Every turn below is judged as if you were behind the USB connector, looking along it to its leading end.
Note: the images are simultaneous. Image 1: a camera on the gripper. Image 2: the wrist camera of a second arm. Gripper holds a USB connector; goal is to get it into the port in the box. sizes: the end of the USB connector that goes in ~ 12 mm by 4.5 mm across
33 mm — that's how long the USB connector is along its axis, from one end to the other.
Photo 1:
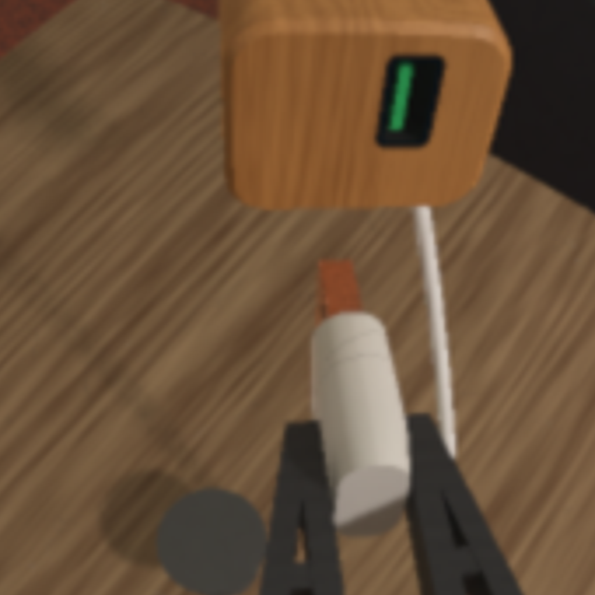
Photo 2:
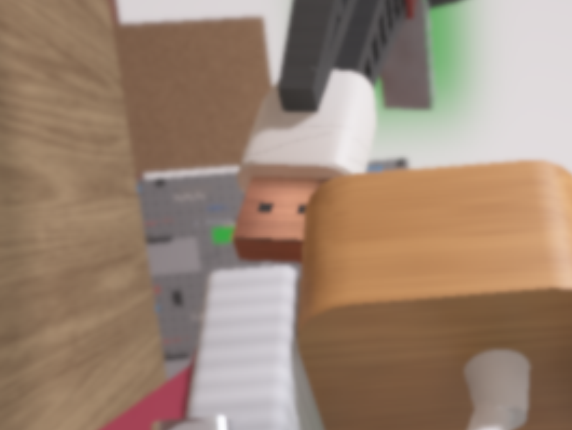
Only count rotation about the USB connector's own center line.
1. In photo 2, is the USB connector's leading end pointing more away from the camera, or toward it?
Toward
